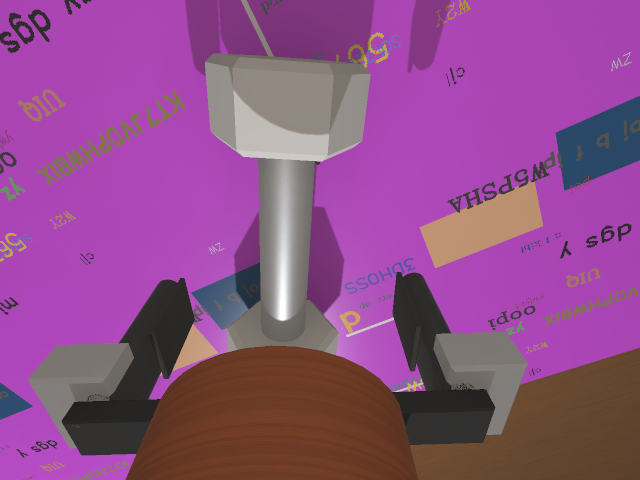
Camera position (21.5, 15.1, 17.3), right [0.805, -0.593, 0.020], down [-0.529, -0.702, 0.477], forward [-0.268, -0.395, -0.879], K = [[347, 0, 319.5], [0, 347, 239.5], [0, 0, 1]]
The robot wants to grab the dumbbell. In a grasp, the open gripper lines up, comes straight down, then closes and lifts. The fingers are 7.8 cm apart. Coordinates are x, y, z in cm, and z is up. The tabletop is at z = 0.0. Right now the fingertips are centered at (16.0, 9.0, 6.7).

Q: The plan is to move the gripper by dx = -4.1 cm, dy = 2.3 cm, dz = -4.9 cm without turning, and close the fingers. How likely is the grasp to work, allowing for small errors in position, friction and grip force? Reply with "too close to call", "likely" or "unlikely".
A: unlikely
